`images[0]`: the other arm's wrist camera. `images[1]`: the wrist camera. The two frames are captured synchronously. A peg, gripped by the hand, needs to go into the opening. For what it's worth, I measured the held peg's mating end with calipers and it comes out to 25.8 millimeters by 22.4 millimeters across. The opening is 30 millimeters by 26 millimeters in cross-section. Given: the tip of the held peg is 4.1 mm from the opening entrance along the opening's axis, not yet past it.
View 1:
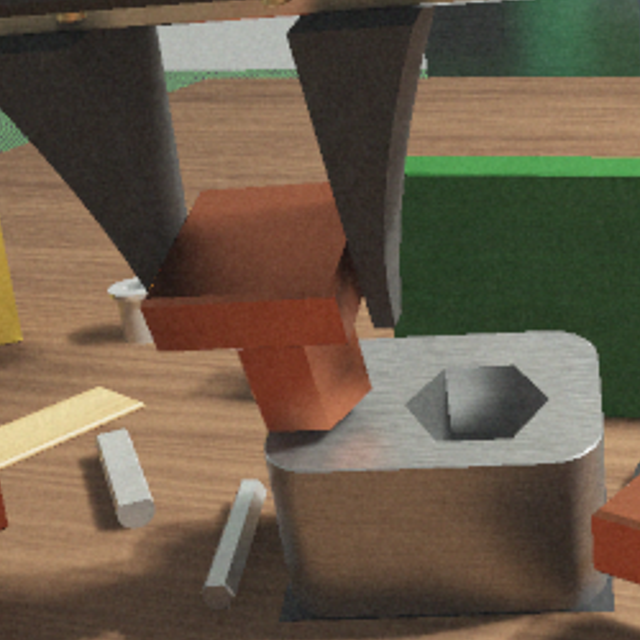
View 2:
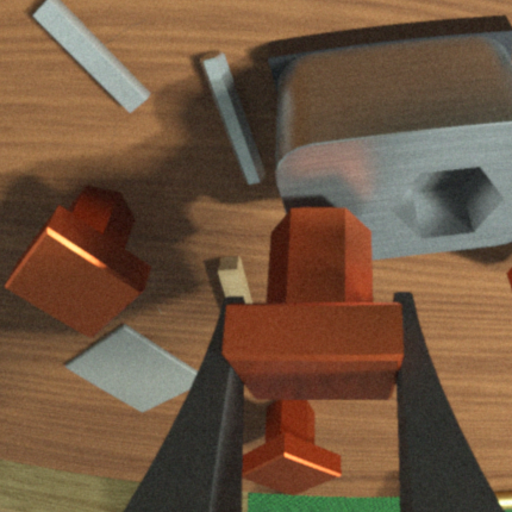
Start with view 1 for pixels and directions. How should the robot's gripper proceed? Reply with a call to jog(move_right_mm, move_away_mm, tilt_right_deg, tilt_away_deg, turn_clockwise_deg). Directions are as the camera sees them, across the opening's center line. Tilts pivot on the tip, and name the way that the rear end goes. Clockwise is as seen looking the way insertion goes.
jog(33.2, -6.3, 6, 7, -5)
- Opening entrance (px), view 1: [476, 401]
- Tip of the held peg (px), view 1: [311, 391]
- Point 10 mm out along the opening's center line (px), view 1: [473, 361]
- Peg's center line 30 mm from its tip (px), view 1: [274, 277]
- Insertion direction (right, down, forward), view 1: [0.06, 0.88, 0.48]
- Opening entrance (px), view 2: [448, 204]
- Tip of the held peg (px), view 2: [320, 231]
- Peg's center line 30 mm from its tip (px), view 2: [318, 343]
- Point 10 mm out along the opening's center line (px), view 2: [455, 234]
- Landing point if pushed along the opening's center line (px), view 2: [320, 219]
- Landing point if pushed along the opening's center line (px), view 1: [314, 407]
